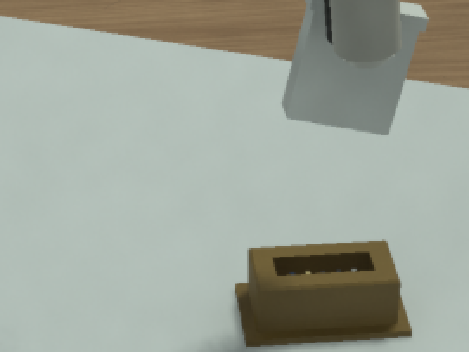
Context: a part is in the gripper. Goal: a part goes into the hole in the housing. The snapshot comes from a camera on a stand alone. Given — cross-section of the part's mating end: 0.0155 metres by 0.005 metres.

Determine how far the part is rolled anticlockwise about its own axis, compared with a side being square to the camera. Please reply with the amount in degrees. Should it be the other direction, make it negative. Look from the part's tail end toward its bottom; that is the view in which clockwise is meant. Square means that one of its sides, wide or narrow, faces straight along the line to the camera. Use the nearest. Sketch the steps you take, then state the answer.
Across its bottom, its midline runs from [283, 112] to [384, 129]
Square to the camera, that would run from [283, 106] to [385, 135]
So it's rolled about 16° anticlockwise
Answer: 16

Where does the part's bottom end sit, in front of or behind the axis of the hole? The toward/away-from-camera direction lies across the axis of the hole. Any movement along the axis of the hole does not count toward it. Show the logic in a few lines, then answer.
Bottom at [334, 121], hole at [323, 263]
Gap along the axis ≈ 28.9 mm
Pushed straight in, it lands at [327, 285]
Its miss has a component of 21.3 px toward the viewer
Scale that way ≈ 3.54 px/mm
Offset = 21.3 / 3.54 = 6.0 mm
Answer: In front

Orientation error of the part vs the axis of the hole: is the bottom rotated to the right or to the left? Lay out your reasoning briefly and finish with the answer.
Bottom at [334, 121]
10 mm back along its center line: [352, 56]
If it were straight, that would be at [337, 58]
The difference has a component of 15.0 px to the right
At about 7.02 px/mm, that's 15.0 / 7.02 = 2.1 mm
Its tail end leans asin(2.1 / 10) = 12° that way, so its bottom points to the left
Answer: Left

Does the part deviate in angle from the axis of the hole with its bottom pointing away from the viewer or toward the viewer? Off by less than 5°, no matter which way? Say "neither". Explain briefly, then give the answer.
If it were straight, the part would be seen about 61° from end-on
It's seen about 69° from end-on
Its tail end leans 69 - 61 = 8° away from the viewer, so its bottom points toward the viewer
Answer: Toward
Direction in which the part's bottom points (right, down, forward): [-0.23, 0.83, 0.50]
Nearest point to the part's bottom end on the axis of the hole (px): [330, 101]
